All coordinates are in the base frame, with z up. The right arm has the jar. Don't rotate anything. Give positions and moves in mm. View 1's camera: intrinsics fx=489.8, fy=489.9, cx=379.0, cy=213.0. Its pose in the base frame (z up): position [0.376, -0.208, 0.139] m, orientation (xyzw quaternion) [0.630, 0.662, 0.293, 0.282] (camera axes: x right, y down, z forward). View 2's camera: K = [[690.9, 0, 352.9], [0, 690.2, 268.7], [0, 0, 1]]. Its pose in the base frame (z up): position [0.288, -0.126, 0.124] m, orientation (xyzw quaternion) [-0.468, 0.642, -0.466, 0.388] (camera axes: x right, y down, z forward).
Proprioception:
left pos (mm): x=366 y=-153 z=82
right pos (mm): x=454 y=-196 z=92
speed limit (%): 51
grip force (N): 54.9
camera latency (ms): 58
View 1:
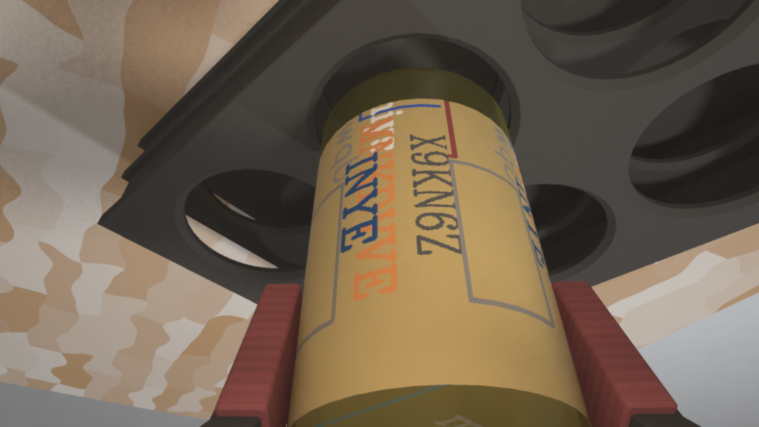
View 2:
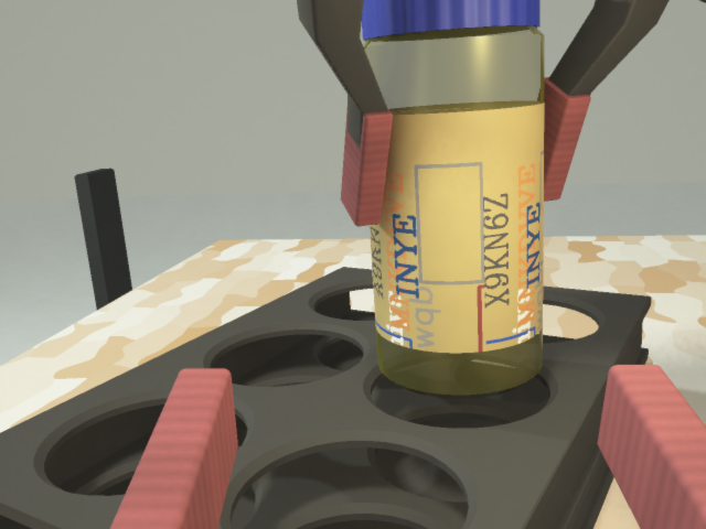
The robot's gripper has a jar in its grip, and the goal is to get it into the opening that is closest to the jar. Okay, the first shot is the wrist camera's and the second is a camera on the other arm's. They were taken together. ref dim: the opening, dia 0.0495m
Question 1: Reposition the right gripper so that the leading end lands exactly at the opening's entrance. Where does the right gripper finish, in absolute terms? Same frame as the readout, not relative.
x=454 y=-196 z=87
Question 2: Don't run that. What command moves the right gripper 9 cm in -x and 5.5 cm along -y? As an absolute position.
x=364 y=-251 z=92
